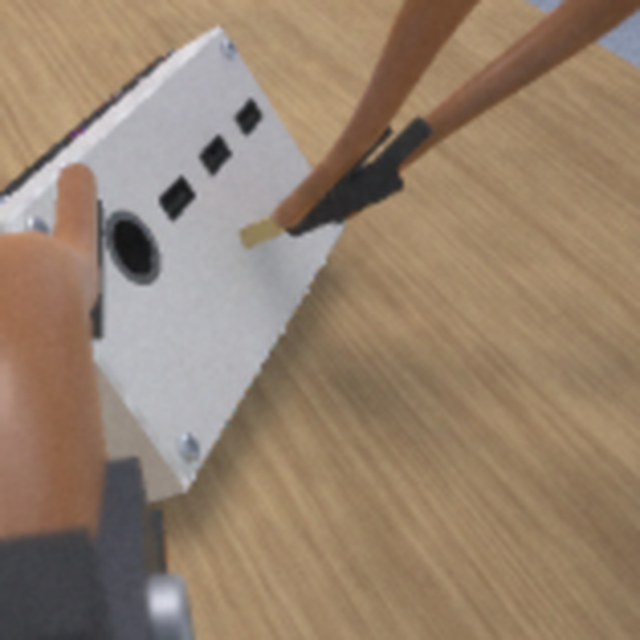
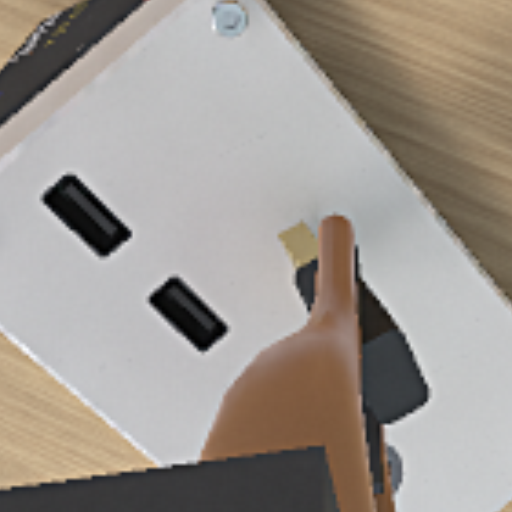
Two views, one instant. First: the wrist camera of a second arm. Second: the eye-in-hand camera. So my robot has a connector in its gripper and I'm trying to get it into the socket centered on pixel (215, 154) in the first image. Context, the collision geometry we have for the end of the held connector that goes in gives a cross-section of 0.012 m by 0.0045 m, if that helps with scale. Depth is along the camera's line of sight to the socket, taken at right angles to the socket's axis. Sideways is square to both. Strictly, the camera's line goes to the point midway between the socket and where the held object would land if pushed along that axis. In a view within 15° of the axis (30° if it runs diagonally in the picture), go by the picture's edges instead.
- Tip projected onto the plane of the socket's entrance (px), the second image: (303, 255)
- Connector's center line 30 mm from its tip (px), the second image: (377, 359)
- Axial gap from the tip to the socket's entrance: 0.1 cm

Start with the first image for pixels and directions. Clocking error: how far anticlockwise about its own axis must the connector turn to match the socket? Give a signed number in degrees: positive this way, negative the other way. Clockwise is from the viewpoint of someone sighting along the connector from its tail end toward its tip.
+14.2

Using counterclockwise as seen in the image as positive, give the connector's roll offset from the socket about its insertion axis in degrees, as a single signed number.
-14.2
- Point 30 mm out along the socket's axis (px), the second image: (230, 418)
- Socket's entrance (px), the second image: (188, 314)

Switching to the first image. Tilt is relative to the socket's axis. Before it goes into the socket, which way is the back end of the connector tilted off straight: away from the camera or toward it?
The back end is tilted 4.5° toward the camera.
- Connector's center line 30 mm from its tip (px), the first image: (365, 185)
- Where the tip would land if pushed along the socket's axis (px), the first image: (252, 234)
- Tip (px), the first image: (255, 233)
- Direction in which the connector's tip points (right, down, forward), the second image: [-0.35, -0.40, 0.85]
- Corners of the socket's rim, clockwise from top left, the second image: (148, 299), (174, 277), (227, 329), (202, 351)
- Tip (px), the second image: (304, 257)

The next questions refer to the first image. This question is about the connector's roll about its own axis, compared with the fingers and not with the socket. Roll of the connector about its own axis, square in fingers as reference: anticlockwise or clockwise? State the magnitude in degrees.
Anticlockwise, 11.6°

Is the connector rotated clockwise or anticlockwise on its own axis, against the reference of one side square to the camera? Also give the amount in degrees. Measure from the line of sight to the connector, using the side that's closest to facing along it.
Can't tell exactly from this view: somewhere between 5.0° clockwise and 31.0° anticlockwise. I'd look again from closer, or from another side.
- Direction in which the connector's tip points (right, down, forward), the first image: [-0.68, 0.31, 0.66]
